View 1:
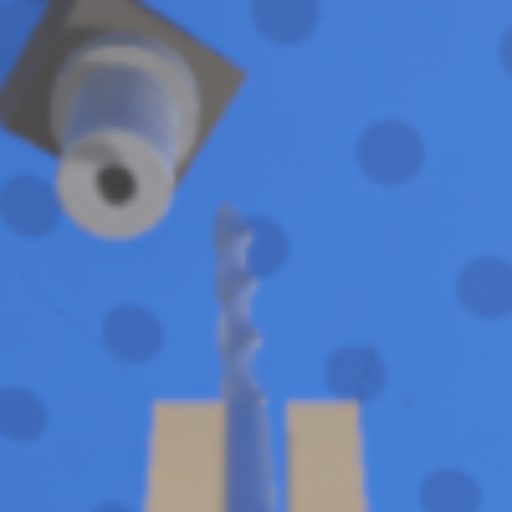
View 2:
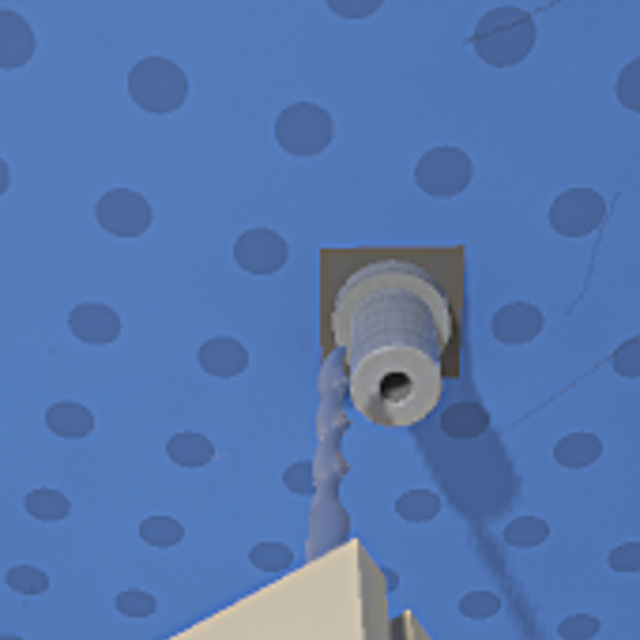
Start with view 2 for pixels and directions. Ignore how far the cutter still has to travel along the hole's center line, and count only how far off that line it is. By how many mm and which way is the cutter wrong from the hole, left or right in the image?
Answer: 7 mm left

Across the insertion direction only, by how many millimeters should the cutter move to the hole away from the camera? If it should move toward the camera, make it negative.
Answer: +9 mm

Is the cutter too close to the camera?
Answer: Yes.

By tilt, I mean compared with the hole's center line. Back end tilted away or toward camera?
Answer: toward

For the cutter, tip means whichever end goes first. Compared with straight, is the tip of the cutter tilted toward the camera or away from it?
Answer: The tip is tilted 1.8° away from the camera.

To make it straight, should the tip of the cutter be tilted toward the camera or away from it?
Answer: The tip should be tilted 1.8° toward the camera.
